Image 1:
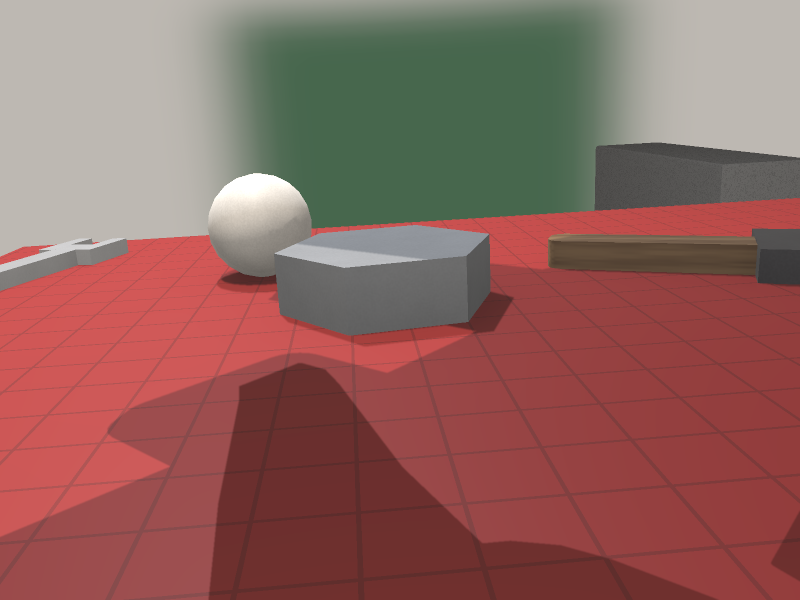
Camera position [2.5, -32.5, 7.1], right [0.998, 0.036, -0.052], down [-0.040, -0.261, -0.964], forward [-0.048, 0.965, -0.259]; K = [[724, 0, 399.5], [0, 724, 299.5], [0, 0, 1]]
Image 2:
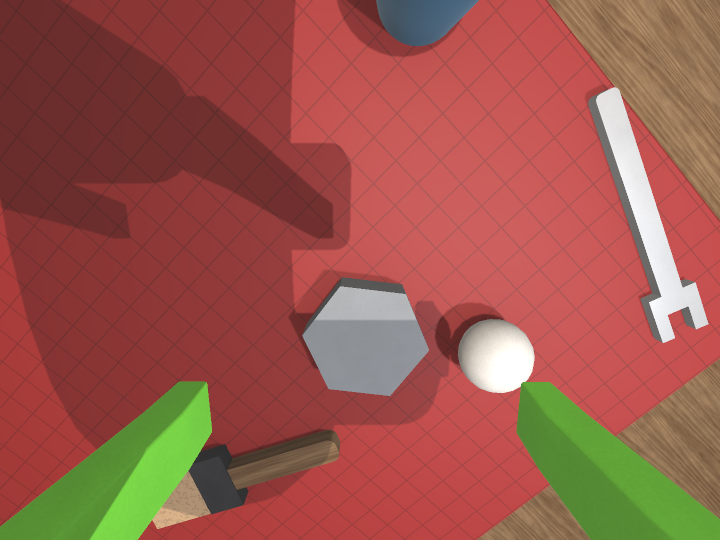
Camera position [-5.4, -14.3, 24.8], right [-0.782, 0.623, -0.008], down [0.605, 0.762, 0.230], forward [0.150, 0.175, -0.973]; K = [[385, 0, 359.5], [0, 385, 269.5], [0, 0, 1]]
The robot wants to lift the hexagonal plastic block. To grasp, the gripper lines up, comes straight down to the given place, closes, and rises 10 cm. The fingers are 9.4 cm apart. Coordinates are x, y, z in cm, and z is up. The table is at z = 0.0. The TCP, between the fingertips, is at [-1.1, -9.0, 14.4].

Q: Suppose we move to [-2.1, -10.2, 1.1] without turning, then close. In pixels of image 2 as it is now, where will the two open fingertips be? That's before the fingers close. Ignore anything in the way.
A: [289, 264] and [438, 264]

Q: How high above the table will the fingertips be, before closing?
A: 1.1 cm

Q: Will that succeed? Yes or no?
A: No
